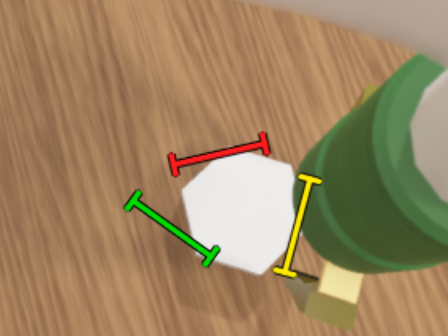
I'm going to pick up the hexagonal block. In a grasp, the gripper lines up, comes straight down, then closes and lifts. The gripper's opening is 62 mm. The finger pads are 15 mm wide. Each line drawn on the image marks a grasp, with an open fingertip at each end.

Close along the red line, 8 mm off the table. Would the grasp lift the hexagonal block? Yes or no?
No
